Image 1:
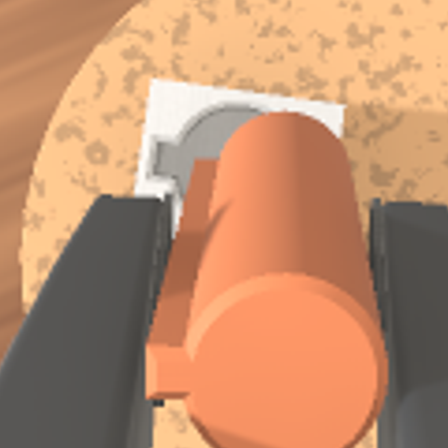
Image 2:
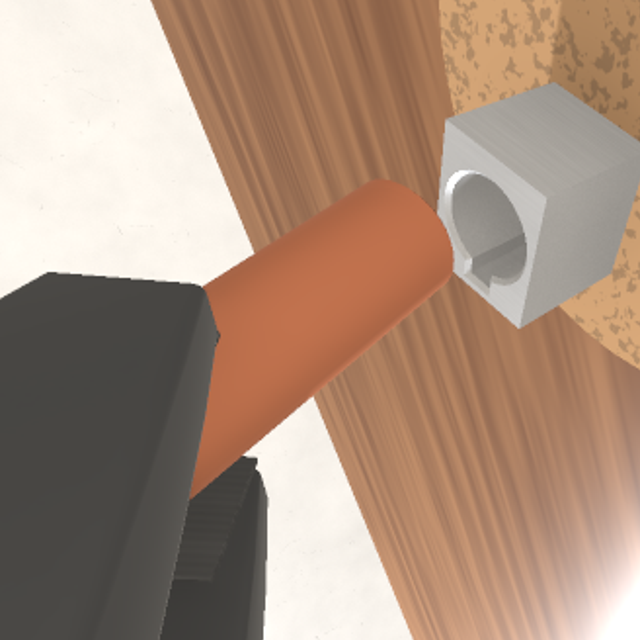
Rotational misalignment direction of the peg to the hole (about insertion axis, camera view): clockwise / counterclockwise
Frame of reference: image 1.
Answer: counterclockwise
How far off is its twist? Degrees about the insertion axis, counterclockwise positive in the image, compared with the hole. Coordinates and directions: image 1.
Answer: +6.4
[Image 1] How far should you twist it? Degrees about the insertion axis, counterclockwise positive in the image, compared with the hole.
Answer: -6.4
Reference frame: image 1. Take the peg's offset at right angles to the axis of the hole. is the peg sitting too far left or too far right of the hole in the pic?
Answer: too far right
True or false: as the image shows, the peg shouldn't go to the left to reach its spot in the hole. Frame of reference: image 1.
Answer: False
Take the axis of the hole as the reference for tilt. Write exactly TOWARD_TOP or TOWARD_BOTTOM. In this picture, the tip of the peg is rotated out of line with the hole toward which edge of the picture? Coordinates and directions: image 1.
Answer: TOWARD_TOP
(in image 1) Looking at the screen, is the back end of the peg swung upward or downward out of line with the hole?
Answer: downward
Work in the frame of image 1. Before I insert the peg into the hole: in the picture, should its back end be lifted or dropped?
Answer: Lifted
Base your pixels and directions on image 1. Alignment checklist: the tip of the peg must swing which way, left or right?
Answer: left
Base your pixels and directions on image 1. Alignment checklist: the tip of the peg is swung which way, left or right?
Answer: right
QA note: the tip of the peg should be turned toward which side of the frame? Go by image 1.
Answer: Left
